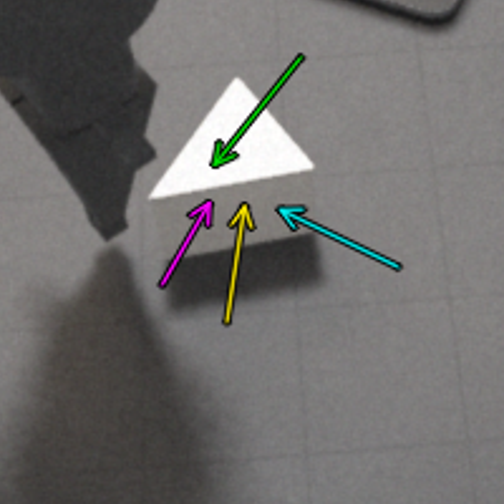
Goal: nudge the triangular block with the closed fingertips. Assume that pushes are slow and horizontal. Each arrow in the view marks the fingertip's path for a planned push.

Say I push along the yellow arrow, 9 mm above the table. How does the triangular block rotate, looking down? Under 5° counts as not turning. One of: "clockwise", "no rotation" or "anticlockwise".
no rotation
